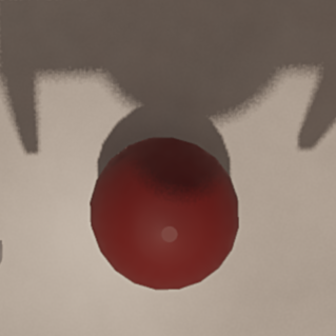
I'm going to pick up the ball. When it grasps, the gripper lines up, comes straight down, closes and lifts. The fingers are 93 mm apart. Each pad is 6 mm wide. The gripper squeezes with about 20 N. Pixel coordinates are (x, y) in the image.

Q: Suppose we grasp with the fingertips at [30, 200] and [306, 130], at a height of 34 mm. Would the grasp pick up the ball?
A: No
